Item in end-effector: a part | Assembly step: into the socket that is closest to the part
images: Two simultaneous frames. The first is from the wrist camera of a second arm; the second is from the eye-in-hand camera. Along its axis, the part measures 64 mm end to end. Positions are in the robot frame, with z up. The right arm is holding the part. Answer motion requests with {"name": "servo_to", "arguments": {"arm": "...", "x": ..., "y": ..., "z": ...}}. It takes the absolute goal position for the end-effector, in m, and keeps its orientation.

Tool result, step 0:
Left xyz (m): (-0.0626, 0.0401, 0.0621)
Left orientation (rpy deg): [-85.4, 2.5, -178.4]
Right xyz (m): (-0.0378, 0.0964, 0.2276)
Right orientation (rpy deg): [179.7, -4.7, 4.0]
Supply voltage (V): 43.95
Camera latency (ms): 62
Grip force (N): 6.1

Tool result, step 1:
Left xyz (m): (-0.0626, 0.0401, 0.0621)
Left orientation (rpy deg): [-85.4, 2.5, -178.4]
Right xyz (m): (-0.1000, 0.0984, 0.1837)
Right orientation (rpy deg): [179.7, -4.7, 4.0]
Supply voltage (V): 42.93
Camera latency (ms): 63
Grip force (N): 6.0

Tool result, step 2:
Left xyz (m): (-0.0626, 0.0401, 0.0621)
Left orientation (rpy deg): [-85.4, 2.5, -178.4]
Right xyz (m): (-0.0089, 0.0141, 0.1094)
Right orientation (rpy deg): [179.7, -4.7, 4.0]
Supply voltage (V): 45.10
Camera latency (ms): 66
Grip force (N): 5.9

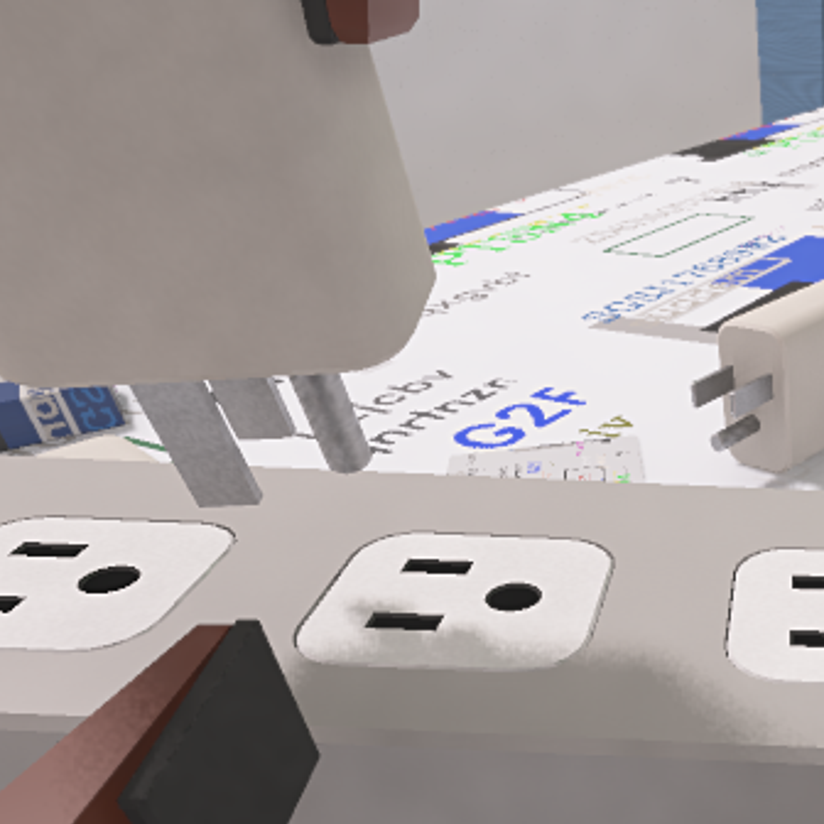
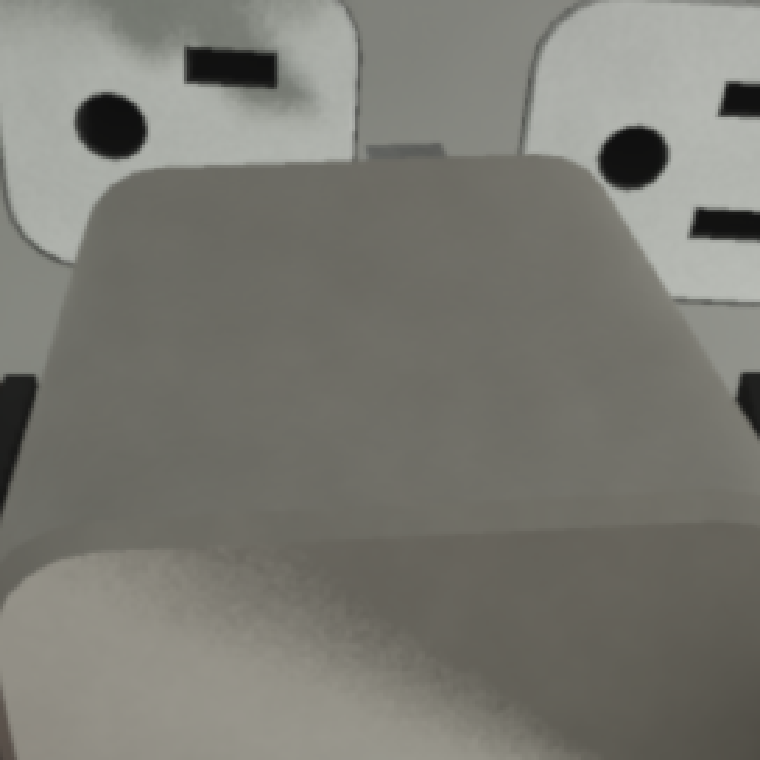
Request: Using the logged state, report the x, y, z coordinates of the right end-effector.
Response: (-0.0089, 0.0141, 0.1094)
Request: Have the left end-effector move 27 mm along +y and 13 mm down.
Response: {"name": "servo_to", "arguments": {"arm": "left", "x": -0.0626, "y": 0.0671, "z": 0.0491}}
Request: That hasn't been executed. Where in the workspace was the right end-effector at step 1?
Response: (-0.1000, 0.0984, 0.1837)
